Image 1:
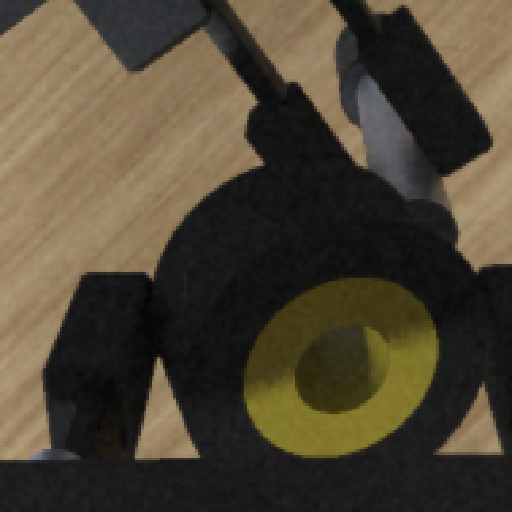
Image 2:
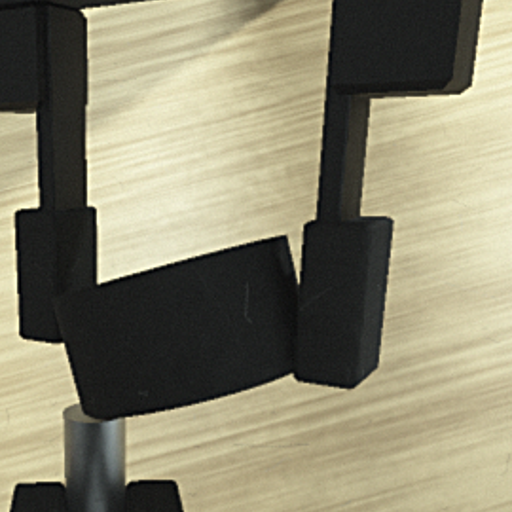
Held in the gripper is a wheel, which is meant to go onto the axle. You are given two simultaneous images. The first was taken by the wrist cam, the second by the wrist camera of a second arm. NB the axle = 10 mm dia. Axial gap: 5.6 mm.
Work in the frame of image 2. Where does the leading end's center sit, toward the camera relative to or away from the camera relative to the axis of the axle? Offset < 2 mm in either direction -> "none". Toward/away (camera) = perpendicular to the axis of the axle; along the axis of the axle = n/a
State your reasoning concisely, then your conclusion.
Image 2: leading end at (197, 386), axle at (94, 411)
Image 1: leading end at (291, 290), axle at (417, 236)
Let g be the gap along the axis, d the offset away from image 2's camera, and s the offset to the right in image 2
s ≈ 15.7 mm
In image 2 it looks 3.5 mm out along the axis: 0.94 g + 0.34 d - 0.02 s = 3.5
In image 1 it looks 3.0 mm out along the axis: 0.42 g + 0.86 d + 0.27 s = 3.0
Solving: g = 5.6 mm, d = -4.2 mm
=> Toward
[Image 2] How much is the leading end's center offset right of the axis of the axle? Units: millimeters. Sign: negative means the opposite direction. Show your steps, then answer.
Leading end at (197, 386), axle at (94, 411)
Gap along the axis ≈ 5.6 mm
Pushed straight on, it lands at (196, 421)
Its miss has a component of 101.7 px right
Scale that way ≈ 6.48 px/mm
Offset = 101.7 / 6.48 = 15.7 mm
=> 15.7
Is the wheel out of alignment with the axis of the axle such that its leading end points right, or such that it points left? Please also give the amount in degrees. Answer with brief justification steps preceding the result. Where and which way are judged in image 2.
Leading end at (197, 386)
10 mm back along its center line: (180, 321)
If it were straight, that would be at (198, 320)
The difference has a component of 17.6 px left
At about 6.89 px/mm, that's 17.6 / 6.89 = 2.6 mm
Its back end leans asin(2.6 / 10) = 15° that way, so its leading end points right
=> Right, 15°
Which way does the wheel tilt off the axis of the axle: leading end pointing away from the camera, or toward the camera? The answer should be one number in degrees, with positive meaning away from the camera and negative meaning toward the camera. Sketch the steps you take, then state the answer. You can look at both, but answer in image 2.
If it were straight, the wheel would be seen about 72° from end-on
It's seen about 83° from end-on
Its back end leans 83 - 72 = 11° away from the camera, so its leading end points toward the camera
=> -11
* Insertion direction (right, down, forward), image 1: [0.02, -0.36, 0.93]
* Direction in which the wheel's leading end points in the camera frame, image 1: [-0.30, -0.37, 0.88]
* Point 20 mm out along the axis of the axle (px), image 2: (92, 285)
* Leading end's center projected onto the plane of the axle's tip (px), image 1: (291, 269)
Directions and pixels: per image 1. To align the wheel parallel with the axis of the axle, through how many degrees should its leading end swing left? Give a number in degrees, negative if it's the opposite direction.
-18
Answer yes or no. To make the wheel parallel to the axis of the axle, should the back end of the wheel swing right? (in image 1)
No
